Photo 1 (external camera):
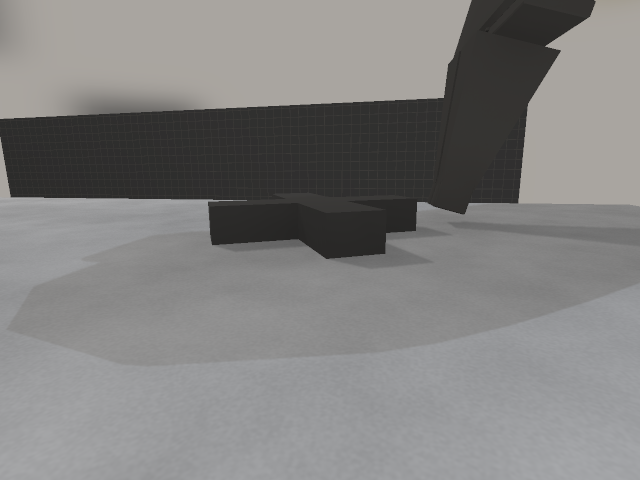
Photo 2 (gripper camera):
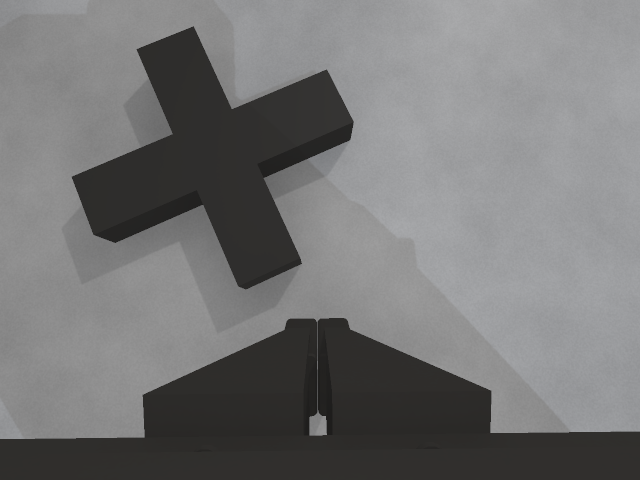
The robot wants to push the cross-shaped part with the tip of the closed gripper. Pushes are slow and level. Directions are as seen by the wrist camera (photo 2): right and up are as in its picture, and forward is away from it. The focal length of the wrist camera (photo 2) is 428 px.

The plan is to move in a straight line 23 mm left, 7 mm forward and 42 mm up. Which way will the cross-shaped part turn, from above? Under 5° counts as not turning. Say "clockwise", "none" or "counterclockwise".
none
